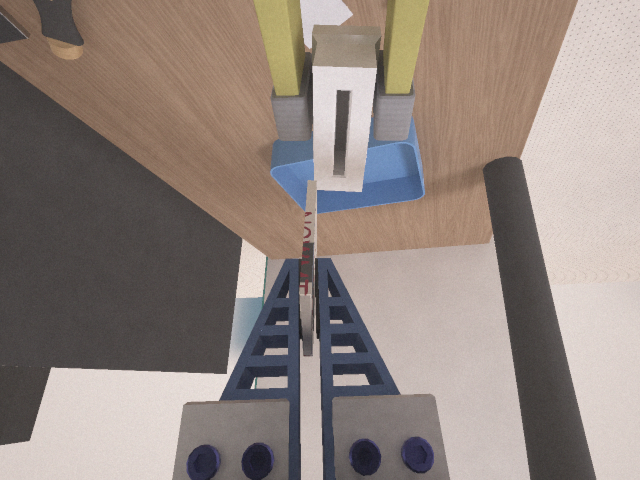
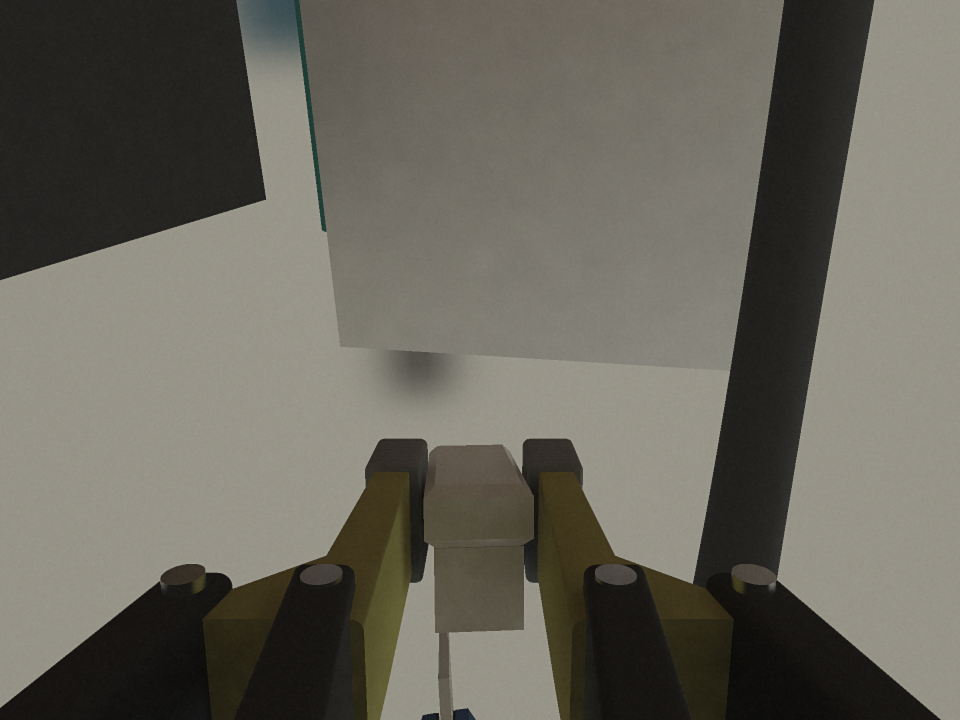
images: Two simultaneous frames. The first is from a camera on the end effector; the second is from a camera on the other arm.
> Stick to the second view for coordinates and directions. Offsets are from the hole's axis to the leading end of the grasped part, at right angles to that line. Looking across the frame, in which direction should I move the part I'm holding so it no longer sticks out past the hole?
To the right.
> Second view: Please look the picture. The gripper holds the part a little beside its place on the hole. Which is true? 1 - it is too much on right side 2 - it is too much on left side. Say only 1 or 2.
2
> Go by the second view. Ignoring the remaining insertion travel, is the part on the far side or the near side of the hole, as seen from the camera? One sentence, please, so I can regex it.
It is on the far side.
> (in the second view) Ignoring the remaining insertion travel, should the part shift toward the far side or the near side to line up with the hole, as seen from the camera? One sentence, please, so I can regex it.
It should shift toward the near side.
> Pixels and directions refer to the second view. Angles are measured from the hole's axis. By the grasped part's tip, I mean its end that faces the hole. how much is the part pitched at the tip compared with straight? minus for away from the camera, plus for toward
-2°
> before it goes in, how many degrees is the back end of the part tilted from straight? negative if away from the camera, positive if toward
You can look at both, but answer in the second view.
+2°
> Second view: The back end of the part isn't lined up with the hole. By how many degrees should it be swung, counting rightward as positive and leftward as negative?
-3°
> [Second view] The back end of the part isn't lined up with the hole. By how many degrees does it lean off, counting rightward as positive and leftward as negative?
+3°
